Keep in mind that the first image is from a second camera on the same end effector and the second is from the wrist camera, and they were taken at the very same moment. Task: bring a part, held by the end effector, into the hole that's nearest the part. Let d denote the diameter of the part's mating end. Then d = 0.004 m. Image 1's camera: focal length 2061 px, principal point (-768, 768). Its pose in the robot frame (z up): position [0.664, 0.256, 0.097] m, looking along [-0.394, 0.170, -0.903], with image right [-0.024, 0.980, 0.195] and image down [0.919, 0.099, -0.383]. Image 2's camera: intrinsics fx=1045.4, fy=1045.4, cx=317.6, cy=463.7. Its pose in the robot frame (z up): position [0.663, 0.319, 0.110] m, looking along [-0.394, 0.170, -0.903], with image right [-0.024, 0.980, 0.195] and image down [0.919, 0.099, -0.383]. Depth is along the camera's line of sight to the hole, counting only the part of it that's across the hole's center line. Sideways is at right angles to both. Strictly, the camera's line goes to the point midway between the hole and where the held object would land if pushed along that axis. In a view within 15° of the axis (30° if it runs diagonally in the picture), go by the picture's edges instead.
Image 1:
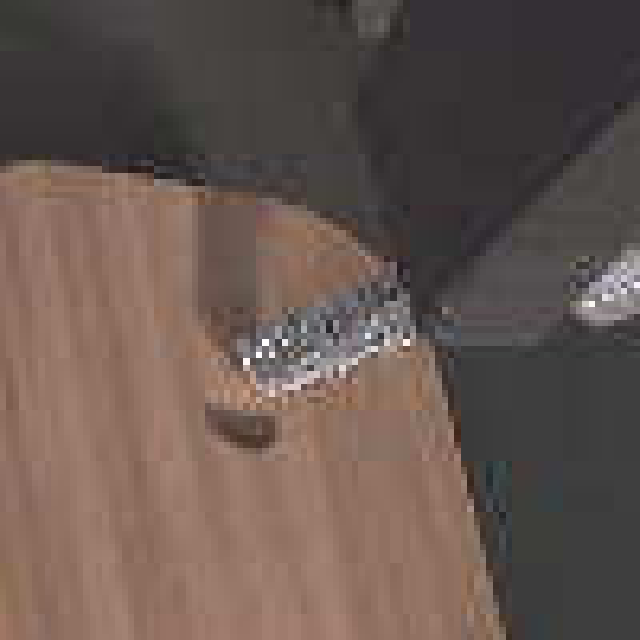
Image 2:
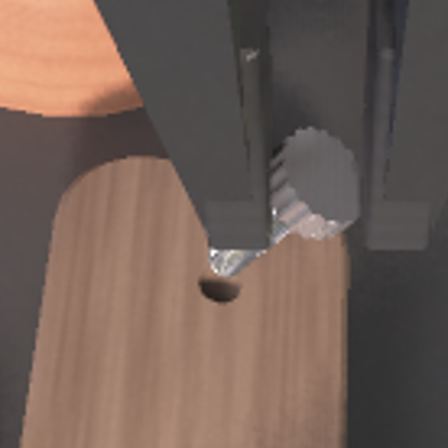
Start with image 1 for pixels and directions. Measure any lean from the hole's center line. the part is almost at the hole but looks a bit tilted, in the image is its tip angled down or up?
its tip is angled up.

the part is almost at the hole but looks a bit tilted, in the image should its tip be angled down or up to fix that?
its tip should be angled down.

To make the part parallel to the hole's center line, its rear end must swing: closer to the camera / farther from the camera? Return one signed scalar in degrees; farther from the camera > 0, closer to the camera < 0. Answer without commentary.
-17

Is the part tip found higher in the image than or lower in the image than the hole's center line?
Higher

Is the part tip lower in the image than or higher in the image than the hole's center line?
Higher

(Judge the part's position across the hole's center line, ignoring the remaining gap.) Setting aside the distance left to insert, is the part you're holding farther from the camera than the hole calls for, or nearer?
Farther

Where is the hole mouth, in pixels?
(241, 414)

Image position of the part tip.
(259, 366)

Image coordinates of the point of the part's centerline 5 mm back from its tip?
(354, 325)

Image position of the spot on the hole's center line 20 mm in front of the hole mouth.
(527, 172)

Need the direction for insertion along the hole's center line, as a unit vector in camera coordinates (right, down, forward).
[-0.20, 0.38, 0.90]

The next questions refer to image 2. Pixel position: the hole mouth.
(220, 284)

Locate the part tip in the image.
(223, 260)

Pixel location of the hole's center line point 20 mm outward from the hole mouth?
(245, 161)

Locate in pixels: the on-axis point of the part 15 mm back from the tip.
(305, 192)

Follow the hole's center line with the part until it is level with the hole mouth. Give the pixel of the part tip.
(221, 271)

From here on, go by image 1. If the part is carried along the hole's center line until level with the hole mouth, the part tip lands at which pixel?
(235, 387)
